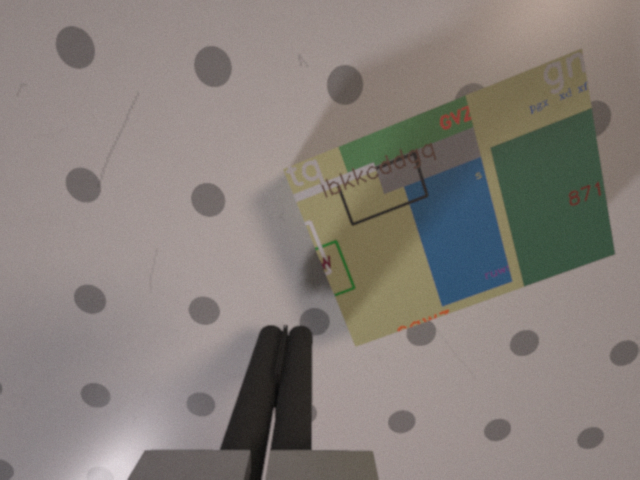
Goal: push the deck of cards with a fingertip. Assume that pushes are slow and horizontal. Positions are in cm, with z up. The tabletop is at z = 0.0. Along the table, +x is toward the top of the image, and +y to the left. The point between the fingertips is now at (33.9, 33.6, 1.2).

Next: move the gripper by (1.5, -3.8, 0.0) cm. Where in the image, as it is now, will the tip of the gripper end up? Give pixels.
(396, 303)

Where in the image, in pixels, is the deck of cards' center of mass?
(444, 210)

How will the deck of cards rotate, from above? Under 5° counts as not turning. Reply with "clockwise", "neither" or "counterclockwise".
counterclockwise
